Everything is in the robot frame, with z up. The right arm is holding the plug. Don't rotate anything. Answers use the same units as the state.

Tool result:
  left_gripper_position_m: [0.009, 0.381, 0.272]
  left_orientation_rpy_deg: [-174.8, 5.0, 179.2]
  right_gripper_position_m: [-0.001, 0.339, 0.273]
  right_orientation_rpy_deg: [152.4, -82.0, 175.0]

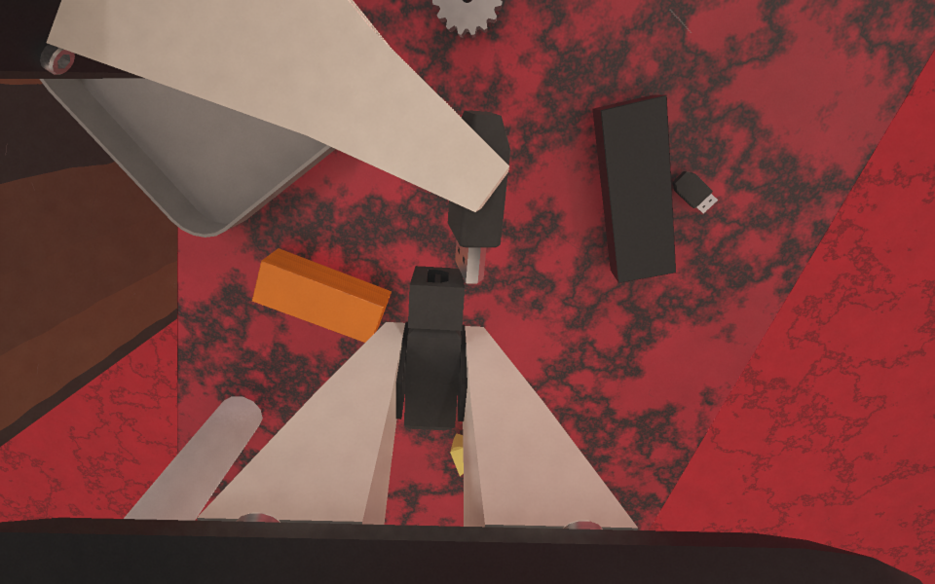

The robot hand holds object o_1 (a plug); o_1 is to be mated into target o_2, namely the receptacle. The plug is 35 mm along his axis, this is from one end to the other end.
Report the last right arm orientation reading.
[152.4, -82.0, 175.0]
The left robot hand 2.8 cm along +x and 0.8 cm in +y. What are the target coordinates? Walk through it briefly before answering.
Now at [0.009, 0.381, 0.272]
Move by [0.028, 0.008, 0.000]
x: 0.009 + 0.028 = 0.037
y: 0.381 + 0.008 = 0.389
z: 0.272 + 0.000 = 0.272
=> [0.037, 0.389, 0.272]
